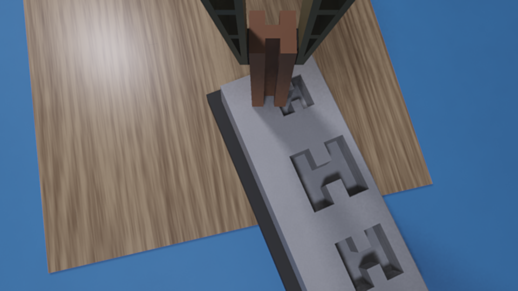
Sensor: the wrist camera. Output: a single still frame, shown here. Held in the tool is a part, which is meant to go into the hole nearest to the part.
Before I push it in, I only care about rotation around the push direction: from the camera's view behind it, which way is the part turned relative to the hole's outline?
Clockwise
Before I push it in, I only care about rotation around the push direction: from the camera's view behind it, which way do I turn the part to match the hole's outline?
Counterclockwise
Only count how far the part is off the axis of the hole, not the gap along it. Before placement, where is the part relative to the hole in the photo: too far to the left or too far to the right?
It's too far to the left.
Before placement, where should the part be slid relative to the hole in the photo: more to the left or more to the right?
It should be slid more to the right.
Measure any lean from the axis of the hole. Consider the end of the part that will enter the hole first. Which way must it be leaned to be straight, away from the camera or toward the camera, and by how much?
Toward the camera, 1.7°
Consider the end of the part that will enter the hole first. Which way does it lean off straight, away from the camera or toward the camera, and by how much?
Away from the camera, 1.7°
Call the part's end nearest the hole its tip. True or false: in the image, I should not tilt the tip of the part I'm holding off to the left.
False
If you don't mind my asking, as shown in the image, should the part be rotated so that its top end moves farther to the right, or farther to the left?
Its top end should move 2.9° farther to the right.
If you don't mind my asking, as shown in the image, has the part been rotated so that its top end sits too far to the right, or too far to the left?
Its top end sits 2.9° too far to the left.
